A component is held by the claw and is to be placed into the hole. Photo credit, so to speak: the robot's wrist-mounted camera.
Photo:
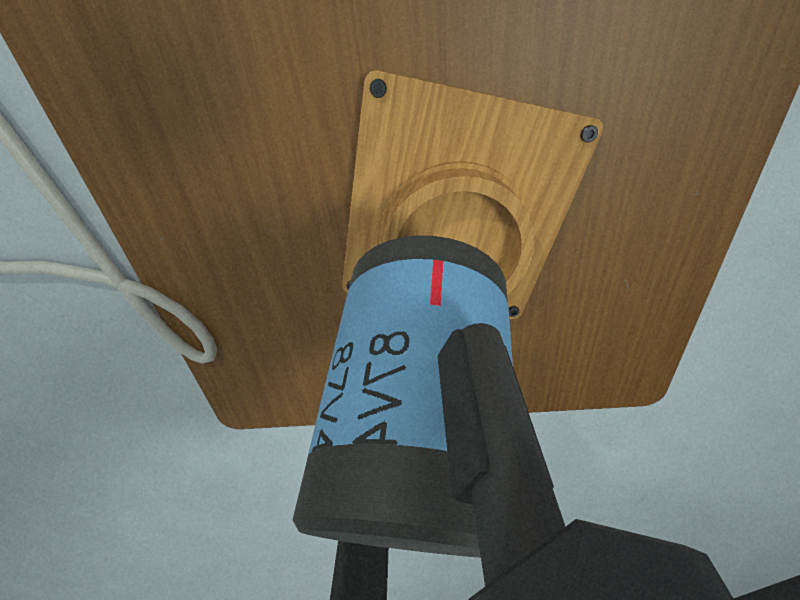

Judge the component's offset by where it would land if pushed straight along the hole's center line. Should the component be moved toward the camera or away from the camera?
away from the camera

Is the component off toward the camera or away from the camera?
toward the camera

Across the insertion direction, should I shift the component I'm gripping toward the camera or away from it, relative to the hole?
I should shift it away from the camera.

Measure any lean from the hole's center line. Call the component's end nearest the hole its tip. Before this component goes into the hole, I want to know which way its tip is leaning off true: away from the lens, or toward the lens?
Toward the lens

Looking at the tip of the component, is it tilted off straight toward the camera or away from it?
Toward

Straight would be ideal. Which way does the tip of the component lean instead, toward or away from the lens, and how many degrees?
Toward the lens, 19°

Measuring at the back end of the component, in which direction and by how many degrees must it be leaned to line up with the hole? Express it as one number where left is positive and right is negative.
-10°

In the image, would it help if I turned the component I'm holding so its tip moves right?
No

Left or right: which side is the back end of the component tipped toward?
Left

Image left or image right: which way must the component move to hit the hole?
Image right
